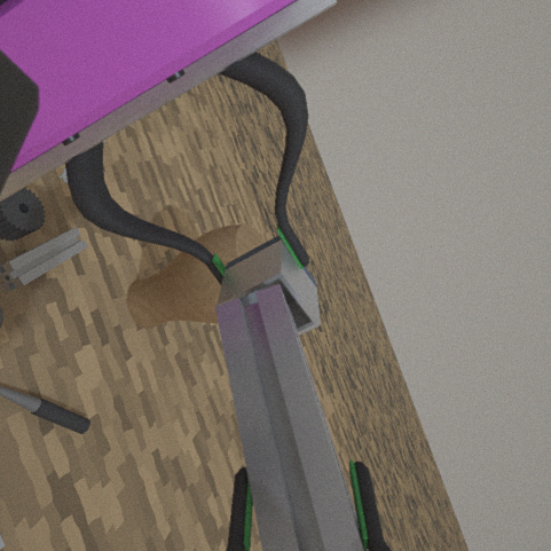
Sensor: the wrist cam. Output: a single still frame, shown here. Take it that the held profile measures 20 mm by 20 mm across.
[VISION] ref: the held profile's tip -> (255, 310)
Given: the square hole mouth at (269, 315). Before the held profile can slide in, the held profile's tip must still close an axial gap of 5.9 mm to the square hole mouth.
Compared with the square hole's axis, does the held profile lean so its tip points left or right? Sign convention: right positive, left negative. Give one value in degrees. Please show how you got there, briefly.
Tip at (255, 310)
50 mm back along its center line: (302, 487)
If it were straight, that would be at (239, 461)
The difference has a component of 67.0 px right
At about 4.43 px/mm, that's 67.0 / 4.43 = 15.1 mm
Its tail end leans asin(15.1 / 50) = 18° that way, so its tip points left
Final answer: -18

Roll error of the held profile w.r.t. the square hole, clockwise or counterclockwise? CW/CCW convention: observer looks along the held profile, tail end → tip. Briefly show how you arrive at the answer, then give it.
Across its tip, its midline runs from (225, 321) to (285, 299)
Matched to the square hole, that would run from (229, 324) to (282, 295)
So it's rolled about 17° clockwise
Final answer: clockwise

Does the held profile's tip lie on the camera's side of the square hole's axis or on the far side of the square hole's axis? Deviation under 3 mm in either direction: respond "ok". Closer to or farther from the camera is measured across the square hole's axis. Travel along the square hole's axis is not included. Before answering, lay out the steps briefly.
Tip at (255, 310), square hole at (269, 315)
Gap along the axis ≈ 5.9 mm
Pushed straight in, it lands at (256, 299)
Its miss has a component of 15.6 px towards the camera
Scale that way ≈ 2.43 px/mm
Offset = 15.6 / 2.43 = 6.4 mm
Final answer: camera's side

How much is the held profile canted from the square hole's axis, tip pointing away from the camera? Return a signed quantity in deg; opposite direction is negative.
-19

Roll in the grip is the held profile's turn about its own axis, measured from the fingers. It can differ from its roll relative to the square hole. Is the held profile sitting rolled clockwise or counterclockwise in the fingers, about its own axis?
counterclockwise

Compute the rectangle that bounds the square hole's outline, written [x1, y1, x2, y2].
[226, 280, 311, 347]

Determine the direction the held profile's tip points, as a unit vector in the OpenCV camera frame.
[-0.26, -0.73, 0.64]

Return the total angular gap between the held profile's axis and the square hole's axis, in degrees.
26
